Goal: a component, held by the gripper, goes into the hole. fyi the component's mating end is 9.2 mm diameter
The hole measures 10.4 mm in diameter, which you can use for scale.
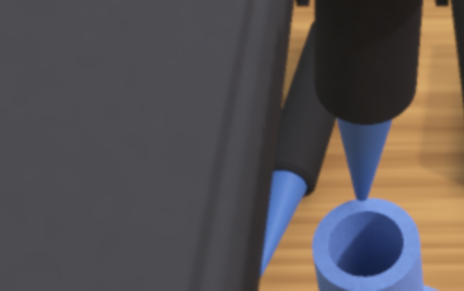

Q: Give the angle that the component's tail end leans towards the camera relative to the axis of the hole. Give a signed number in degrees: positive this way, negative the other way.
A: 3
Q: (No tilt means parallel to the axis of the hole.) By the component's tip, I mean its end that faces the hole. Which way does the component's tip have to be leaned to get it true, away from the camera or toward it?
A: Toward
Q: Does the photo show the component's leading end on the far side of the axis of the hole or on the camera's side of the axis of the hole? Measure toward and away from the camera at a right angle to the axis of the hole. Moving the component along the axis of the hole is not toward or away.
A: Far side
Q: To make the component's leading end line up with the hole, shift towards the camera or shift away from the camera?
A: Towards
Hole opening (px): (365, 243)
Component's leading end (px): (361, 195)
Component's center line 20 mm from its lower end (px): (364, 107)
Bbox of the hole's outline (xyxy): [328, 211, 403, 276]
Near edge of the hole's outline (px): (369, 276)
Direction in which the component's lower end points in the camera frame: [-0.03, 0.75, 0.66]
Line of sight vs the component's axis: 34°
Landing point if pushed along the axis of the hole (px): (362, 204)
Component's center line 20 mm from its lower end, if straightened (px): (350, 102)
